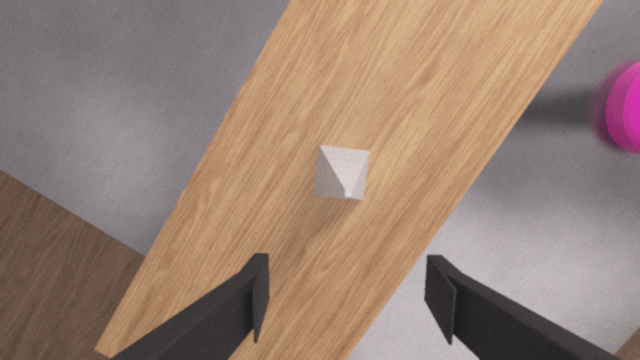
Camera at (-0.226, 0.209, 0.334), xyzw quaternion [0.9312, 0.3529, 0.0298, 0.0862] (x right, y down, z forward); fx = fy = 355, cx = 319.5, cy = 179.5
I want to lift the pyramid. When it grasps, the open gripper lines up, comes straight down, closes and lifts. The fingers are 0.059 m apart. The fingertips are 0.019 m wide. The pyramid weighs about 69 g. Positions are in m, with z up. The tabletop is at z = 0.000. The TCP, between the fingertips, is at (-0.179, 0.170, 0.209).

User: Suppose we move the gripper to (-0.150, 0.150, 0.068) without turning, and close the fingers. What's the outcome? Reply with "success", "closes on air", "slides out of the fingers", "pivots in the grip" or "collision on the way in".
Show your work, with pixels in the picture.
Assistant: Open fingertips: (307, 236) and (382, 237)
Their height above the table: 0.068 m
Way in: clear.
Between the pads: nothing. They close 0.022 m to the side of it.
Answer: closes on air

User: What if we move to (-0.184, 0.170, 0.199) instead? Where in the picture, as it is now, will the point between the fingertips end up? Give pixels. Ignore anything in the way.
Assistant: (336, 258)

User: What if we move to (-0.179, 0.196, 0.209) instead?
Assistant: (394, 227)

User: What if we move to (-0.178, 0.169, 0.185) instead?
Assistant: (344, 255)

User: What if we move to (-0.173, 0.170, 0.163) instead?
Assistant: (349, 243)
